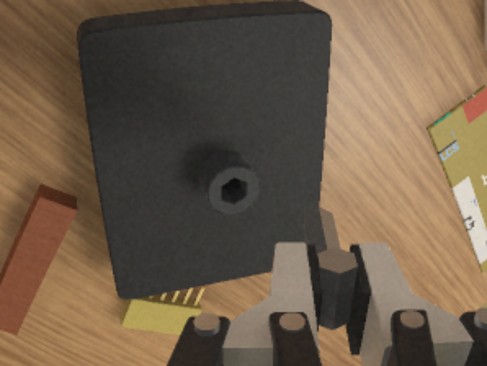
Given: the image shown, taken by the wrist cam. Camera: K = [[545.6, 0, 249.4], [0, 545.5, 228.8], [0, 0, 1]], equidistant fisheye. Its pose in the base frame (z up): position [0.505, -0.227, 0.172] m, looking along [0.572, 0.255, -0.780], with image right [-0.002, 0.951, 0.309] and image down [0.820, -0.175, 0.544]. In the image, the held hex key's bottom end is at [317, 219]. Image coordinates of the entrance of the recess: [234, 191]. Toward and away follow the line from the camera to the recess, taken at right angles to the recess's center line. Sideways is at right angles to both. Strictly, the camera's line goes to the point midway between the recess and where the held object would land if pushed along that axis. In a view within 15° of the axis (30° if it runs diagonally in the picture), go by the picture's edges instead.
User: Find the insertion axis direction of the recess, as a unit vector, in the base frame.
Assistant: [0.00, 0.00, -1.00]
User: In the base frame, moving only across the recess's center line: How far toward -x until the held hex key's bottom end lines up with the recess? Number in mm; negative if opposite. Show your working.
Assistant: Move to the right ≈ -15.5 mm, along [-0.49, 0.87, 0.00]
Move away from the viewer ≈ -2.1 mm, along [0.87, 0.49, 0.00]
x: -15.5 × -0.49 + -2.1 × 0.87 = 5.8 mm
So: -5.8
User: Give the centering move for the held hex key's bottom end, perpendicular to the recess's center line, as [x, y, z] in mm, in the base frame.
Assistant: [5.8, -14.5, 0.0]
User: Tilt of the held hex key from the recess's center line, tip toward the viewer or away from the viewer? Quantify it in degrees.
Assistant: Away, 10 deg
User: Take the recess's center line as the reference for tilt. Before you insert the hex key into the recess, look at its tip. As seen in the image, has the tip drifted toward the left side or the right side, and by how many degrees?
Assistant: The right side, 15 degrees
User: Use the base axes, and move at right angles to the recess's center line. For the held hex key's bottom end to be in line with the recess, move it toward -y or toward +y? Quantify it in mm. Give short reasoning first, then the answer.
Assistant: Move to the right ≈ -15.5 mm, along [-0.49, 0.87, 0.00]
Move away from the viewer ≈ -2.1 mm, along [0.87, 0.49, 0.00]
y: -15.5 × 0.87 + -2.1 × 0.49 = -14.5 mm
So: -y, 14.5 mm
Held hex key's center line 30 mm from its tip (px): [330, 291]
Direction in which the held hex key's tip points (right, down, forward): [0.00, -0.56, 0.83]
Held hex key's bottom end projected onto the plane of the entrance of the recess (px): [278, 168]
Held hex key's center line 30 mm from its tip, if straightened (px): [368, 288]
